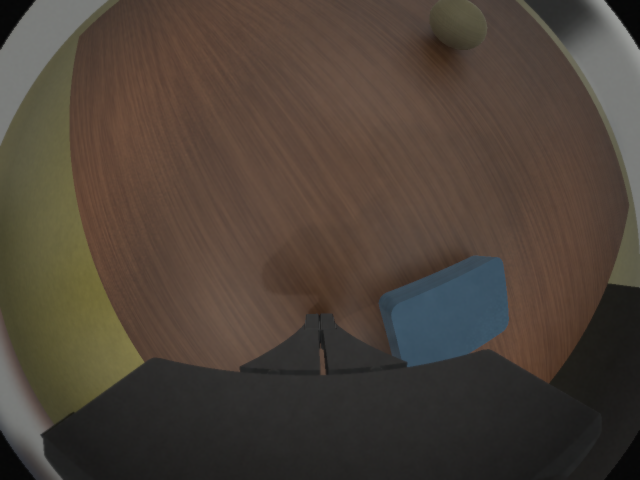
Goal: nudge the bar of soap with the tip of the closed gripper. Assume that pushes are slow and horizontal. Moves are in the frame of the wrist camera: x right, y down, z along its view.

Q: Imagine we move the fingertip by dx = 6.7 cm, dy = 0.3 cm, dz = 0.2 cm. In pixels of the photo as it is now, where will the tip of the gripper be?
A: [414, 321]

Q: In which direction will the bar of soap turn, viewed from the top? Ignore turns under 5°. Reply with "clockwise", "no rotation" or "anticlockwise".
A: no rotation

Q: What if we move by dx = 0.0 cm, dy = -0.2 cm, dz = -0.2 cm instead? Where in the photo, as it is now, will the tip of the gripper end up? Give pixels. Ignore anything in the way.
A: [319, 321]
